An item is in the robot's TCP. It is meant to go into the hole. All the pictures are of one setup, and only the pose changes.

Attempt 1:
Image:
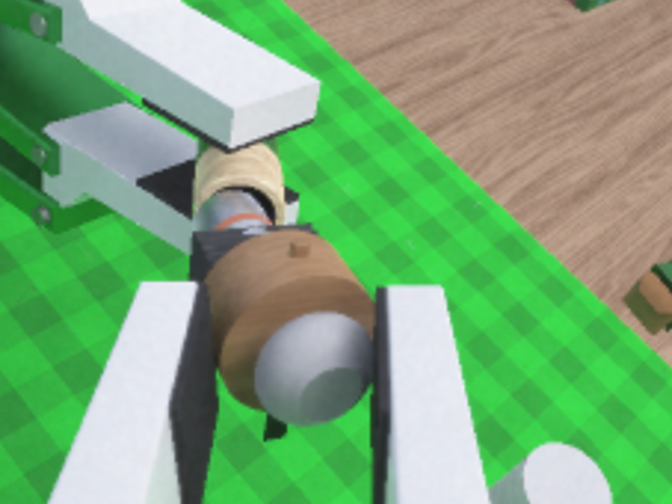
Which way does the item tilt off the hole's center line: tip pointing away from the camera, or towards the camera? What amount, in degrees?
away, 2°
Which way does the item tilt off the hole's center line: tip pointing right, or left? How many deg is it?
left, 17°
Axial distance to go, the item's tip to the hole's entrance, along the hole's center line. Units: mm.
2 mm

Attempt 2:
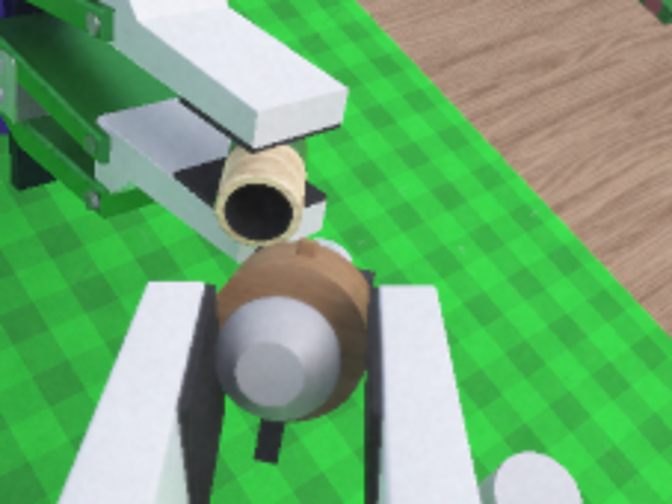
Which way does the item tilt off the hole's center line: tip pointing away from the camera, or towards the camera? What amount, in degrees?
away, 19°
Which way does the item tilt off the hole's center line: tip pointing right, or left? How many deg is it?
right, 8°
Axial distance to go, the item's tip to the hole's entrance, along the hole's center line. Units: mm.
9 mm

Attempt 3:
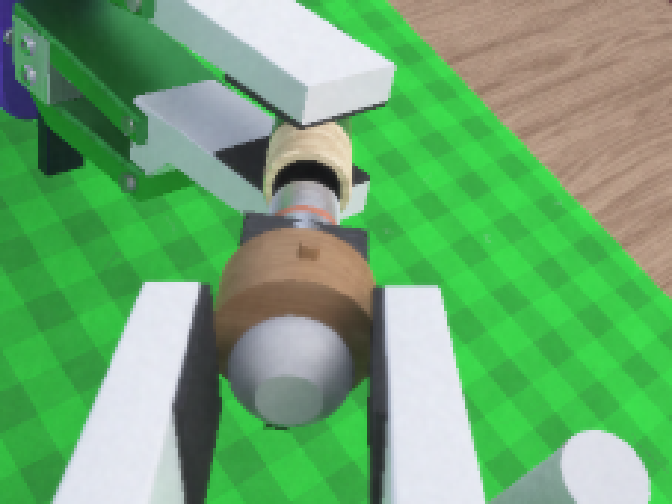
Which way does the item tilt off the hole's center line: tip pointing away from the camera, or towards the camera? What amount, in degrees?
0°
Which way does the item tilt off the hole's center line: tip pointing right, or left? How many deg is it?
0°
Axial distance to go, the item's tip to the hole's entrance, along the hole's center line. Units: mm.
6 mm

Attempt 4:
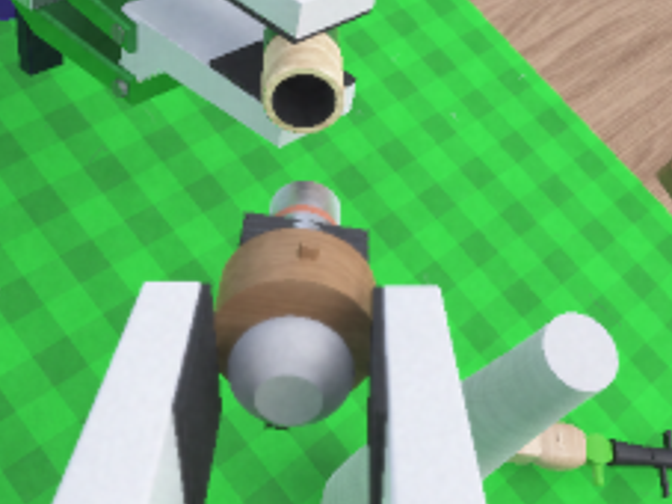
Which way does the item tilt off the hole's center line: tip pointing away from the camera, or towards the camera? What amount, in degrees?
away, 9°
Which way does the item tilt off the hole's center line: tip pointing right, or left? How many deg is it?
right, 4°
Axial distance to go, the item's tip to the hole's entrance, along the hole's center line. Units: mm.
27 mm

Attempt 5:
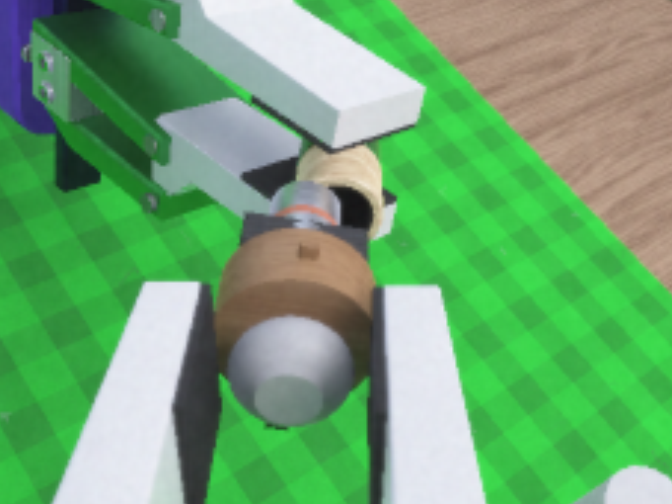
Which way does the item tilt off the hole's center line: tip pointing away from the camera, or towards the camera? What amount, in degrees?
0°
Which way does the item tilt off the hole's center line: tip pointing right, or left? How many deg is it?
0°
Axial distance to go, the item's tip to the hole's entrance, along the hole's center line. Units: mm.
2 mm

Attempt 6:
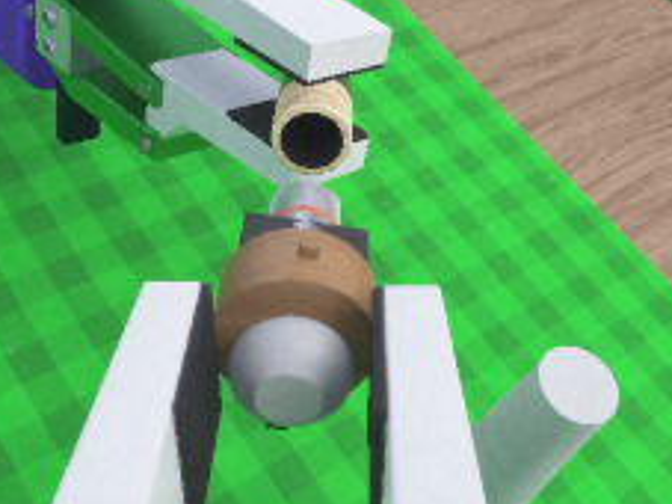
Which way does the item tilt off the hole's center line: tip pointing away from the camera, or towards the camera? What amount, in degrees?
0°
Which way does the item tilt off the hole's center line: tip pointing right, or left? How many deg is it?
0°
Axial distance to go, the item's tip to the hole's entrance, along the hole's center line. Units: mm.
25 mm

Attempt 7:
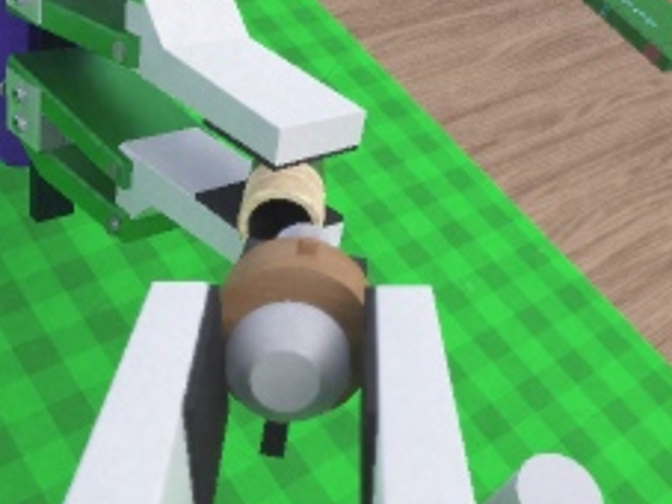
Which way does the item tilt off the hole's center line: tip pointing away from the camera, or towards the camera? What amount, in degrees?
away, 11°
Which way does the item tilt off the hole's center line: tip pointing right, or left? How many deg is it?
right, 2°
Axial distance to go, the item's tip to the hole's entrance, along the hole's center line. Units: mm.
10 mm

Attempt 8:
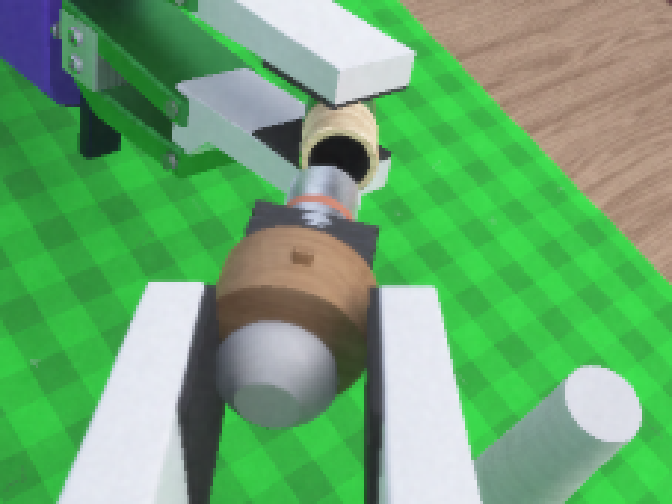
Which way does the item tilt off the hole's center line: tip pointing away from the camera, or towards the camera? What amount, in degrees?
towards, 6°
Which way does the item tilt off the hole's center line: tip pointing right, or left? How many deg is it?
right, 8°
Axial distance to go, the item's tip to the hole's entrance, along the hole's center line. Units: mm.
27 mm
